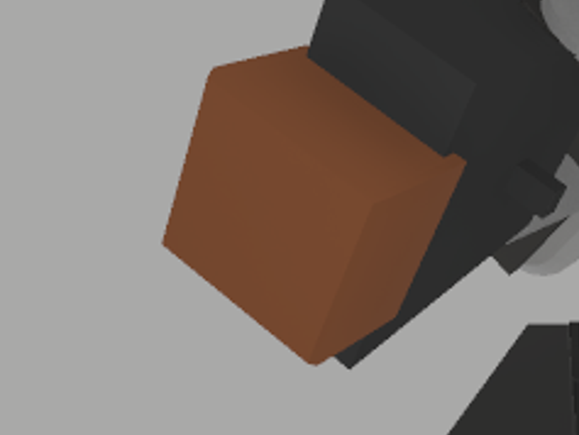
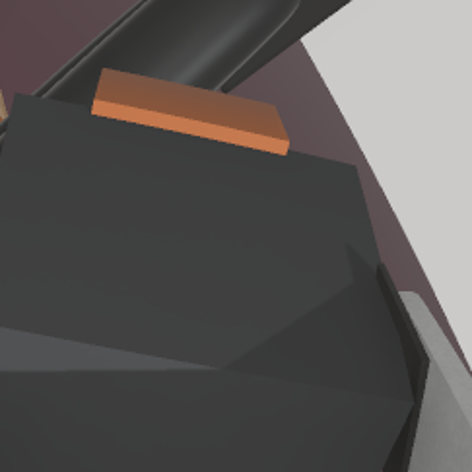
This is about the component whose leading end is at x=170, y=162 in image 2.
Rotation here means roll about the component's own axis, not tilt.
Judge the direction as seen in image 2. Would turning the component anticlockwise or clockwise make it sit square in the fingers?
anticlockwise

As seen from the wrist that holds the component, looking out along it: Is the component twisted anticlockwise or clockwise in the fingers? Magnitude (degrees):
clockwise, 14°
